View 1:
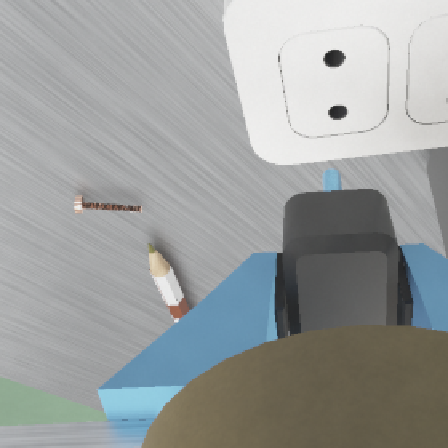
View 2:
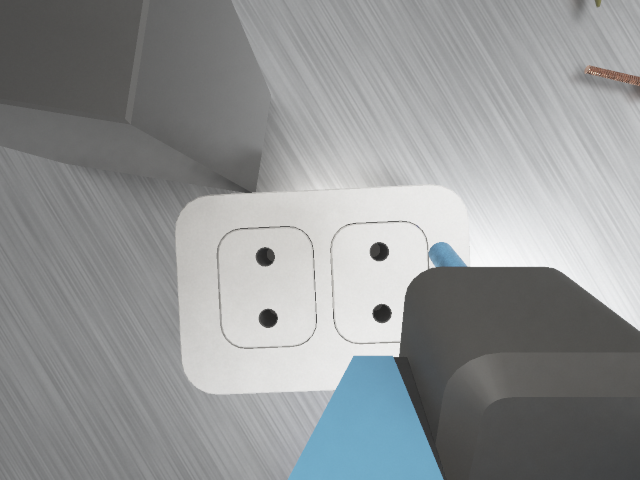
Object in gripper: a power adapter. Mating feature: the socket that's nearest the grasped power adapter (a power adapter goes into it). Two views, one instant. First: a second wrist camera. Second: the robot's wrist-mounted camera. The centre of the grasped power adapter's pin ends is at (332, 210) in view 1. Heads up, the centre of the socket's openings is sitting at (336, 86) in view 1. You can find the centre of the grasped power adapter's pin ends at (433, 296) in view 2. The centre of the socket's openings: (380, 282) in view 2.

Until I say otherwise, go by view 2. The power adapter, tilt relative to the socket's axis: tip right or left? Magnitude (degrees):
1 degree left

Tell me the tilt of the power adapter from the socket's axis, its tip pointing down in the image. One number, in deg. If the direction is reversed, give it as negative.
-21

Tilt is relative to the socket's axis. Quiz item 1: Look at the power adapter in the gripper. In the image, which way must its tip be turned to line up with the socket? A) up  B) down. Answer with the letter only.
B

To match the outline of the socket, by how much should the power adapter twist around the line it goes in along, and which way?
Anticlockwise, 3°.

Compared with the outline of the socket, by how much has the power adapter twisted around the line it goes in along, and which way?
Clockwise, 3°.

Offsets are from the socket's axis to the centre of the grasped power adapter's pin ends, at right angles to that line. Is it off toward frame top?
Yes

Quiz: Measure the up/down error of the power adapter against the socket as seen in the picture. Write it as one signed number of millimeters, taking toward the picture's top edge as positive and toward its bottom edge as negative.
+2.4 mm
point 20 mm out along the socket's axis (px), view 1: (342, 136)
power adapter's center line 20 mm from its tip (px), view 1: (337, 255)
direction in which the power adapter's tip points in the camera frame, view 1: [0.00, -0.58, 0.81]
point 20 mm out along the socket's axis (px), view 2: (390, 292)
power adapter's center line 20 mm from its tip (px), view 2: (471, 366)
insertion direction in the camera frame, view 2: [0.02, -0.01, 1.00]
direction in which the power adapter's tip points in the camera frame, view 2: [-0.01, -0.37, 0.93]
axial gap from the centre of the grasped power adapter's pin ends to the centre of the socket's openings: 0.0428 m
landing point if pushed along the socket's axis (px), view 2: (396, 274)
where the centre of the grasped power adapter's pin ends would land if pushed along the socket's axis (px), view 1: (320, 95)

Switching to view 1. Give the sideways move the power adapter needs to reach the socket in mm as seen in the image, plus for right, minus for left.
+4.9 mm

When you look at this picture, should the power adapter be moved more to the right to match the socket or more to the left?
right
